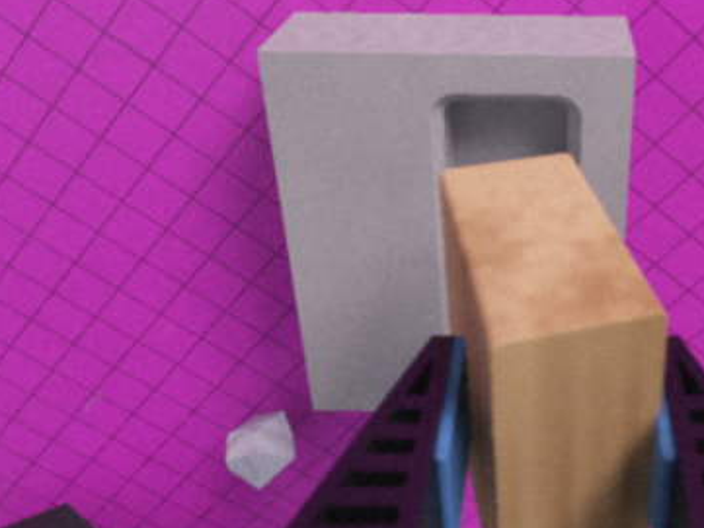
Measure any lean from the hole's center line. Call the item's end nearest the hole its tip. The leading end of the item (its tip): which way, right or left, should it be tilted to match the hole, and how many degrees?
Right, 16°
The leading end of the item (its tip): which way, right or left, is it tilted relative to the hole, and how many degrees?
Left, 16°
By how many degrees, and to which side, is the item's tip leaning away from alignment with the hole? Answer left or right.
16 degrees, left
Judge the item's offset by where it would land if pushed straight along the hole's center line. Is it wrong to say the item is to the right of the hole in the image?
No
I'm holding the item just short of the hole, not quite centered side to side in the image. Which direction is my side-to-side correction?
Leftward.
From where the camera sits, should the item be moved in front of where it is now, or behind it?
behind
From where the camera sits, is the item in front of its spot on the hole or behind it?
in front
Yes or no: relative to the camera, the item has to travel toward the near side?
No
